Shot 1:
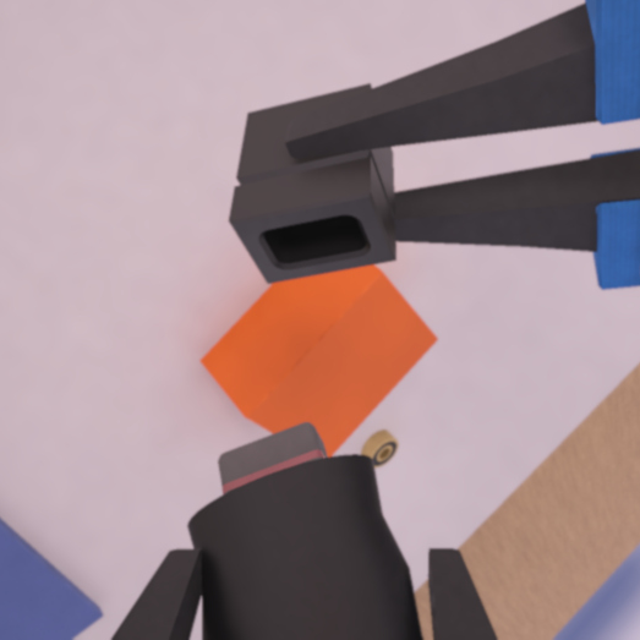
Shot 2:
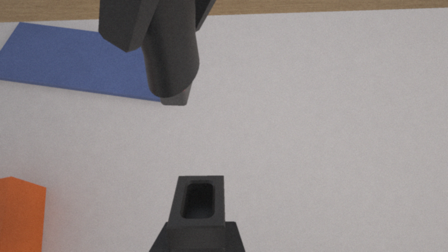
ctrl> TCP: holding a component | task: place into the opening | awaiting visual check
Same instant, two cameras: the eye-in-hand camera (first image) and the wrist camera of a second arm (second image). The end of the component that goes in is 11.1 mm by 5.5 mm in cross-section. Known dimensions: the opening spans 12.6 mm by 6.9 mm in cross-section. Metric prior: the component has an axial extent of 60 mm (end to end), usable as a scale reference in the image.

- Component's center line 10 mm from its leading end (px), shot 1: (290, 532)
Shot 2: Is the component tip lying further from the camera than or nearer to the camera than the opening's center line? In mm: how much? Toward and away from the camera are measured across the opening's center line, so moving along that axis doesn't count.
5.6 mm further
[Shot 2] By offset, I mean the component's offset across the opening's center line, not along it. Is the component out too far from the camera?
Yes
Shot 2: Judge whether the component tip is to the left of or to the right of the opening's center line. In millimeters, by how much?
3.0 mm left
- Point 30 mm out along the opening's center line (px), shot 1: (300, 460)
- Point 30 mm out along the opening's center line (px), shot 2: (192, 80)
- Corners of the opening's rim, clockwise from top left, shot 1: (259, 234), (353, 216), (369, 252), (279, 268)
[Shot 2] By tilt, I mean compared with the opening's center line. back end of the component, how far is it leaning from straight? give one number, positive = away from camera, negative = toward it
-17°
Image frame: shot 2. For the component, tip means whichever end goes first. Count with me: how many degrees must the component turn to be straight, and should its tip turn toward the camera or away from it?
17 degrees, toward the camera.
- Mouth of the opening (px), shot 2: (198, 197)
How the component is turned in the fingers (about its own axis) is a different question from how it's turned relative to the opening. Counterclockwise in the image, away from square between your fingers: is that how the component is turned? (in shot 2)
Yes
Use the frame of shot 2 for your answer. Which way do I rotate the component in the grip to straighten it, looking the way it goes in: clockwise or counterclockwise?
clockwise
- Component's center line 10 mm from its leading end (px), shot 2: (172, 48)
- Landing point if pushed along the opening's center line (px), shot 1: (288, 268)
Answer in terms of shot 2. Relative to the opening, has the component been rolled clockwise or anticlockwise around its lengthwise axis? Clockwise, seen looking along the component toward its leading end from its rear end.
Clockwise
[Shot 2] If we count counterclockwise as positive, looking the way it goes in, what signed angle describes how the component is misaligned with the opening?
-4°
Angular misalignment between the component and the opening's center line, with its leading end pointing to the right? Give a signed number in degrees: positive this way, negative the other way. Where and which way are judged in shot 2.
3
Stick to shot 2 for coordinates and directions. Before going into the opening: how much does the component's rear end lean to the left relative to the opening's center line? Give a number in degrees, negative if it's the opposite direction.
3
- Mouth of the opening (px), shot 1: (315, 243)
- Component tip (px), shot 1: (271, 448)
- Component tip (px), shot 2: (178, 90)
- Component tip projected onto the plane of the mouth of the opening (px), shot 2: (186, 184)
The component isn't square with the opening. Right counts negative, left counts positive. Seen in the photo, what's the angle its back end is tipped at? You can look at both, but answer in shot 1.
-16°
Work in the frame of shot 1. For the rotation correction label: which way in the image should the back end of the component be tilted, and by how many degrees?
Left, 16°
